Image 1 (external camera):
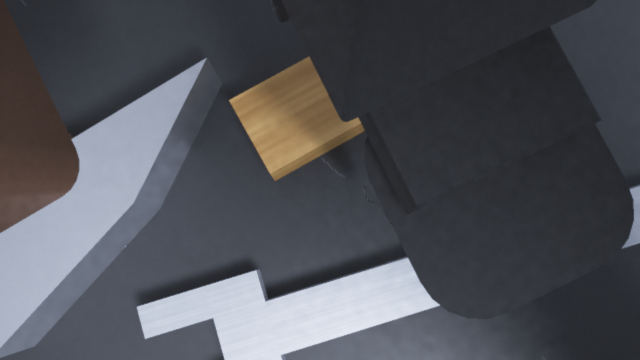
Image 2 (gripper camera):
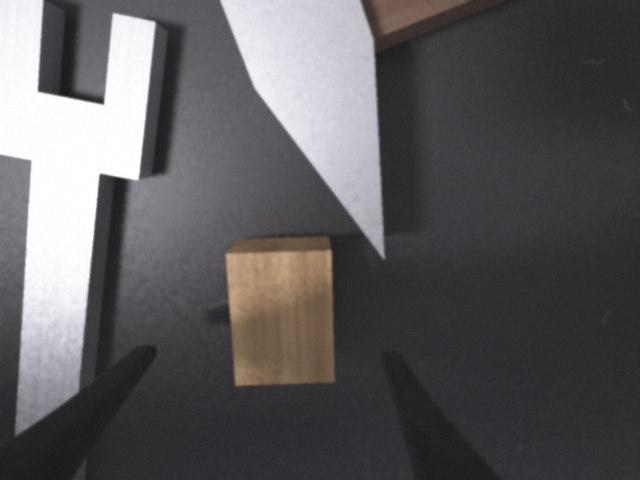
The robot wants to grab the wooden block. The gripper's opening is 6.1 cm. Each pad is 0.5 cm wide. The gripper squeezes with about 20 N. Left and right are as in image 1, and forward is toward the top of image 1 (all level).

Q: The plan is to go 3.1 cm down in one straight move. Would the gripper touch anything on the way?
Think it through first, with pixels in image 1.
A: Path of the gripper's tip: [326, 102] to [325, 122]
Height above the table: 2.5 cm to -0.6 cm
After 2.6 cm, a finger hits the table at [281, 40].
Answer: Yes
